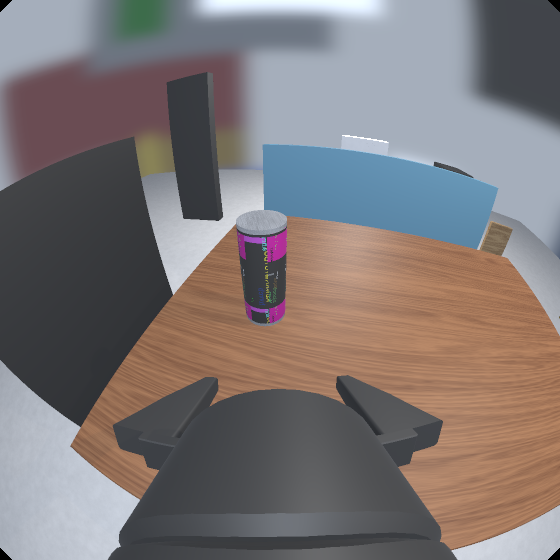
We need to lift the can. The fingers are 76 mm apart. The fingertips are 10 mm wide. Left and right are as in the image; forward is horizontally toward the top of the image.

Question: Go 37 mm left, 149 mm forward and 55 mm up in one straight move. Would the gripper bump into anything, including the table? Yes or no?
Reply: No
